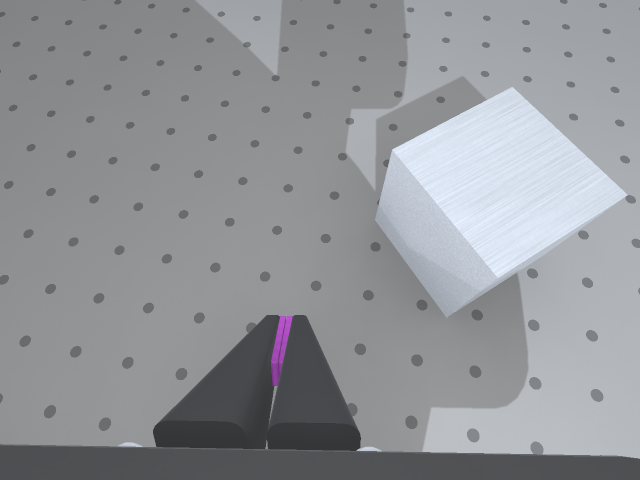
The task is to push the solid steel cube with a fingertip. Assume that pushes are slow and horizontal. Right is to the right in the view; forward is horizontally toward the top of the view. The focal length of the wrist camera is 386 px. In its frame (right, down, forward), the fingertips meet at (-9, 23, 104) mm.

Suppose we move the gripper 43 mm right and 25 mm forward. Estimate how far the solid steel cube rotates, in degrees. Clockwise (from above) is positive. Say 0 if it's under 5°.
0

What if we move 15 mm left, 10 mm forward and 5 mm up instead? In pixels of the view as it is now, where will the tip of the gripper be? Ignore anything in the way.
(230, 287)

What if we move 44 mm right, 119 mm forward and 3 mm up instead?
(411, 12)
